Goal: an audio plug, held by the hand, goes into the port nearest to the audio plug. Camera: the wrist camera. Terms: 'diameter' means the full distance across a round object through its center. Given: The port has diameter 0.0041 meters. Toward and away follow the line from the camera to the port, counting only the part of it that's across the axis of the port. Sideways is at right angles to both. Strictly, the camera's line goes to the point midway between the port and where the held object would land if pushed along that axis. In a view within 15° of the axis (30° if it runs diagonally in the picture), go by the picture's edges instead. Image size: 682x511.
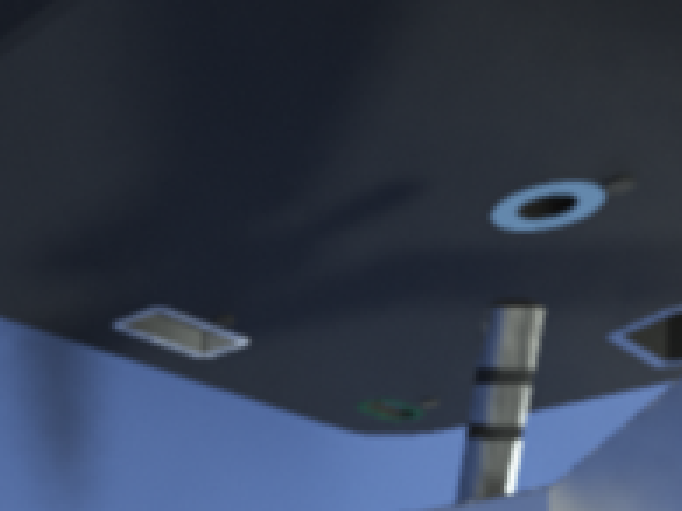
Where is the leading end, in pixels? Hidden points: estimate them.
(515, 301)
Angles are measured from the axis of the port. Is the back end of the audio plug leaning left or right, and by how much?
Left, 10°
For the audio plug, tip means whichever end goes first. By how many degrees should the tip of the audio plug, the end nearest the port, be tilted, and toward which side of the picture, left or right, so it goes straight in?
10° to the left
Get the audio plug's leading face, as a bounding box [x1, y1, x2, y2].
[495, 299, 536, 302]
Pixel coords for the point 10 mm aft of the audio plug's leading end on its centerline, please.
(489, 460)
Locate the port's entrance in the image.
(547, 206)
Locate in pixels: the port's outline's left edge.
(516, 212)
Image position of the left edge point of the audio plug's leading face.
(495, 301)
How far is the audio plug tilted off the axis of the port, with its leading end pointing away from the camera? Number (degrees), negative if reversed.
-15
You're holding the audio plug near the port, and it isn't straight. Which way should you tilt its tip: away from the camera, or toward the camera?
away
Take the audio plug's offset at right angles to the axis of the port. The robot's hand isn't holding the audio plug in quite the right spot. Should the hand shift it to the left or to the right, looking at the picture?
It should shift it to the right.
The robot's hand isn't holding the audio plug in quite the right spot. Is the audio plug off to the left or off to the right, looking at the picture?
It's off to the left.
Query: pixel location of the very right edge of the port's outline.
(578, 201)
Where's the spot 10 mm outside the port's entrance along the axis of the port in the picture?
(547, 345)
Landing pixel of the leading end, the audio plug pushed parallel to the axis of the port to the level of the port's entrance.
(515, 147)
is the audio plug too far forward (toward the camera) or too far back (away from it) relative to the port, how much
too far forward, 10 mm
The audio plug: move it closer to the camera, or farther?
Farther
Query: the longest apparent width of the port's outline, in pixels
64
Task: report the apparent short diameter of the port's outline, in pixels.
23
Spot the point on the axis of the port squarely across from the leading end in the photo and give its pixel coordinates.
(547, 345)
